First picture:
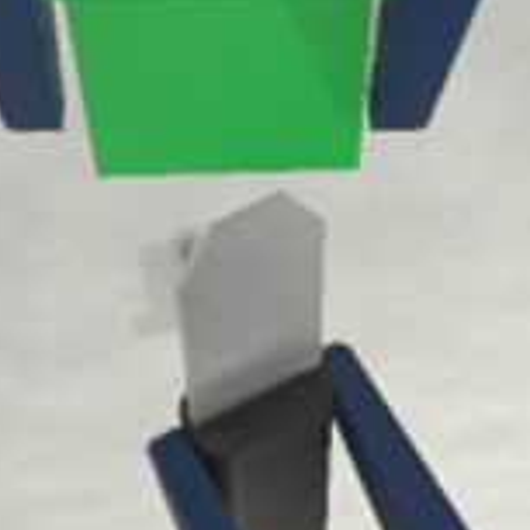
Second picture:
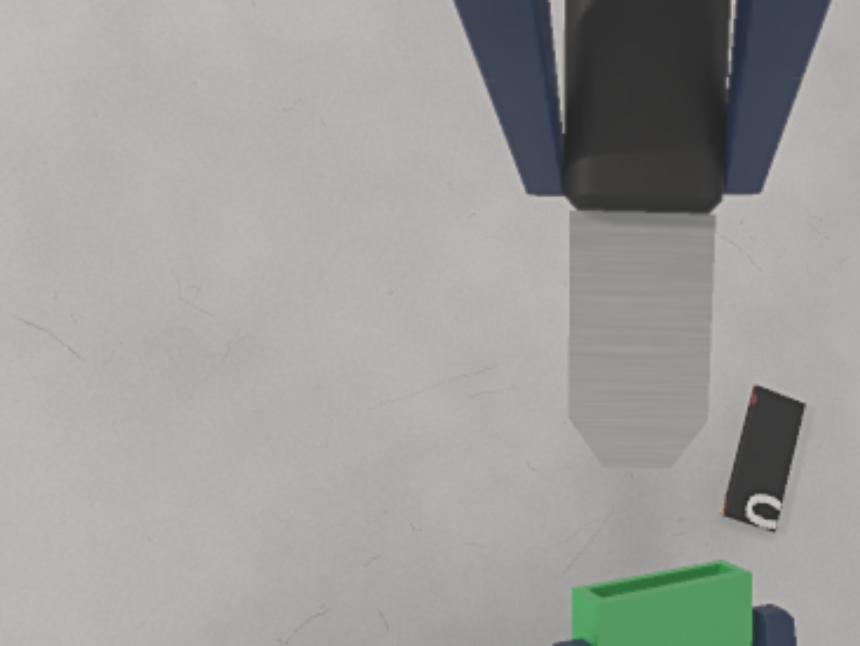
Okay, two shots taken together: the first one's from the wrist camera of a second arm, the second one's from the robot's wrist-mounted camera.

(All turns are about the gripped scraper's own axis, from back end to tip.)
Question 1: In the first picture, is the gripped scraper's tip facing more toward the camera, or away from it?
toward

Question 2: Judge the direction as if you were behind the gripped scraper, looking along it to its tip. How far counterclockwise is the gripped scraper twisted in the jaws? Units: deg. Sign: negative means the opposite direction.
+1.0
